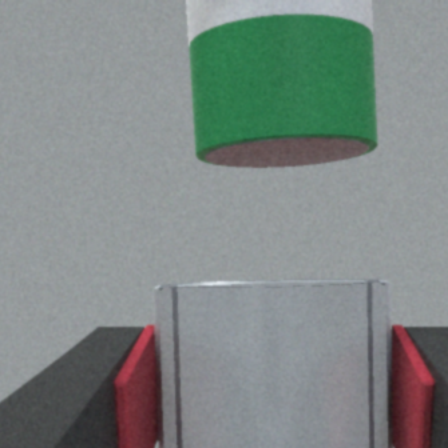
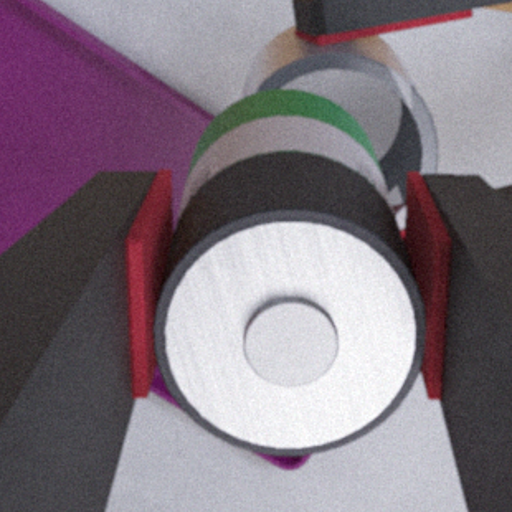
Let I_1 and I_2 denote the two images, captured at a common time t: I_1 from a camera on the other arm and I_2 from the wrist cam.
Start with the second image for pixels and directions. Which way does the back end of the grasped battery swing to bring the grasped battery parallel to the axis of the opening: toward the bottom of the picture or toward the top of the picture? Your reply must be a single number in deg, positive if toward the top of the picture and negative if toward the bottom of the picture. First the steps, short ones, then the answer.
Leading end at (284, 181)
50 mm back along its center line: (290, 339)
If it were straight, that would be at (281, 325)
The difference has a component of 14.0 px toward the bottom of the picture
At about 9.77 px/mm, that's 14.0 / 9.77 = 1.4 mm
Its back end leans asin(1.4 / 50) = 2° that way, so its leading end points toward the top of the picture
=> 2

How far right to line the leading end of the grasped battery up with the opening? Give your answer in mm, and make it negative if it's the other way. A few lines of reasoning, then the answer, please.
Leading end at (284, 181), opening at (334, 157)
Gap along the axis ≈ 18.7 mm
Pushed straight in, it lands at (285, 148)
Its miss has a component of 49.7 px left
Scale that way ≈ 6.5 px/mm
Offset = 49.7 / 6.5 = 7.6 mm
=> 7.6

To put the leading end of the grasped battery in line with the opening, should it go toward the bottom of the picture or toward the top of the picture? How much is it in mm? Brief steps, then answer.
Leading end at (284, 181), opening at (334, 157)
Gap along the axis ≈ 18.7 mm
Pushed straight in, it lands at (285, 148)
Its miss has a component of 9.0 px toward the top of the picture
Scale that way ≈ 6.34 px/mm
Offset = 9.0 / 6.34 = 1.4 mm
=> Down, 1.4 mm

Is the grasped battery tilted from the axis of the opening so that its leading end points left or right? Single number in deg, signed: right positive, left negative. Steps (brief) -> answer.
Leading end at (284, 181)
50 mm back along its center line: (290, 339)
If it were straight, that would be at (281, 325)
The difference has a component of 9.7 px right
At about 10.65 px/mm, that's 9.7 / 10.65 = 0.9 mm
Its back end leans asin(0.9 / 50) = 1° that way, so its leading end points left
=> -1
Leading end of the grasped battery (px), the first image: (286, 154)
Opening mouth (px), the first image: (271, 284)
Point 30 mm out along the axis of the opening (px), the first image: (266, 59)
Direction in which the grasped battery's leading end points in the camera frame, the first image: [0.05, 0.99, 0.09]
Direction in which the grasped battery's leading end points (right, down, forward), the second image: [-0.03, -0.37, 0.93]
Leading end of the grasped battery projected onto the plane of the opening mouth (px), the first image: (289, 285)
